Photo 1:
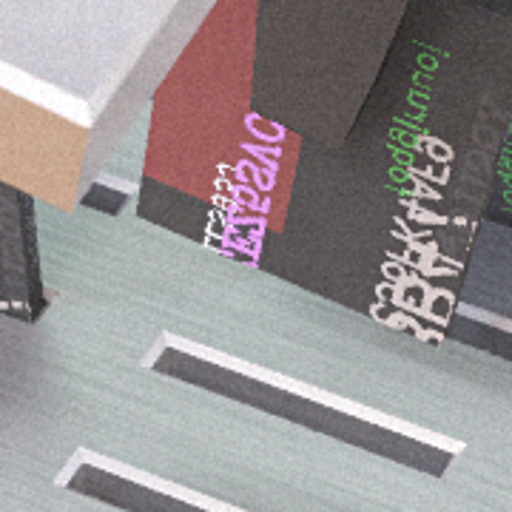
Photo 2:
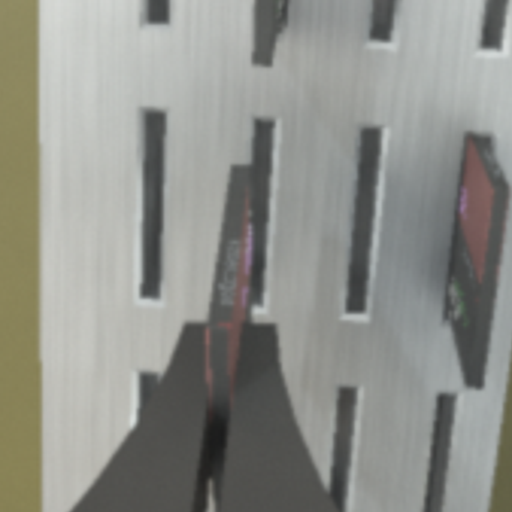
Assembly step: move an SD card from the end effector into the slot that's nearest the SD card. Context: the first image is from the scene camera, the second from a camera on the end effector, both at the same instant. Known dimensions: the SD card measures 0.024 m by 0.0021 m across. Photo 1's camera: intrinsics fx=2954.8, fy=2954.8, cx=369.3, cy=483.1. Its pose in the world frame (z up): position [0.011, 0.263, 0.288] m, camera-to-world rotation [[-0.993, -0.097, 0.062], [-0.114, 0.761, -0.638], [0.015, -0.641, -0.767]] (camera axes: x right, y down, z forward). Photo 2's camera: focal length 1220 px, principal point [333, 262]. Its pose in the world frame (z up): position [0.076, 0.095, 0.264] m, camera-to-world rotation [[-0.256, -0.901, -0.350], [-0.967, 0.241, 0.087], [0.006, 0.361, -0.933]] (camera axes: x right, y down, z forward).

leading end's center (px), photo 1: [292, 273]

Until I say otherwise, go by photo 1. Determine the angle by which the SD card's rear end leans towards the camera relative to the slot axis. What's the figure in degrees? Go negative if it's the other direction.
4

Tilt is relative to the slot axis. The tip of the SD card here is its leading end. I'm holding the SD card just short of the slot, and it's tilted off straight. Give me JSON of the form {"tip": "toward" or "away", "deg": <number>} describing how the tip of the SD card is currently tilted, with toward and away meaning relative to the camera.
{"tip": "away", "deg": 4}
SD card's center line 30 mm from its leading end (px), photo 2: [223, 425]
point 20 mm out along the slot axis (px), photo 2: [248, 278]

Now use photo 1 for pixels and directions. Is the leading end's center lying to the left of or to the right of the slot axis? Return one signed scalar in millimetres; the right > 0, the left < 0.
-1
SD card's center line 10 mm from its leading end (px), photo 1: [312, 180]

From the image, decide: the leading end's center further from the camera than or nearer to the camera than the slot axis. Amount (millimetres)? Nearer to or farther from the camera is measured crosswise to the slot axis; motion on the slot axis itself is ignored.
nearer, 1 mm

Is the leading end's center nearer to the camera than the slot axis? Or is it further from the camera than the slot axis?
nearer
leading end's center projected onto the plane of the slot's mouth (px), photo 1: [293, 412]
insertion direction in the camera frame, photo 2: [-0.01, -0.36, 0.93]
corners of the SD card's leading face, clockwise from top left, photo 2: [230, 163], [250, 163], [253, 348], [235, 348]
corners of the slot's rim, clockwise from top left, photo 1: [166, 339], [455, 447], [440, 472], [150, 362]
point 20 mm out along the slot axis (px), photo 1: [300, 217]

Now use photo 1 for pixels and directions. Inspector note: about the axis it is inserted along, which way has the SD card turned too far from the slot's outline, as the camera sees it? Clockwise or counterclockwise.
counterclockwise

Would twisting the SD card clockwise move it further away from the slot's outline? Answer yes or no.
No
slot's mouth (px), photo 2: [258, 217]
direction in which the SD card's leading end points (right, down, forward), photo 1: [-0.16, 0.59, 0.79]
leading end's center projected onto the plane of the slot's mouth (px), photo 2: [250, 216]
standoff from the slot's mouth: 15 mm

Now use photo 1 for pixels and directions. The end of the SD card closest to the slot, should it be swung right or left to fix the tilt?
It should be swung right.

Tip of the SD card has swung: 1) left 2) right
1
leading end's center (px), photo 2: [242, 259]
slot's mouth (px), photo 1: [301, 404]

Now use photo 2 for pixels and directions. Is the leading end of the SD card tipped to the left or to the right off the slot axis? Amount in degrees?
left, 2 deg

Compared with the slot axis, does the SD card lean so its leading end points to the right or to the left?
left
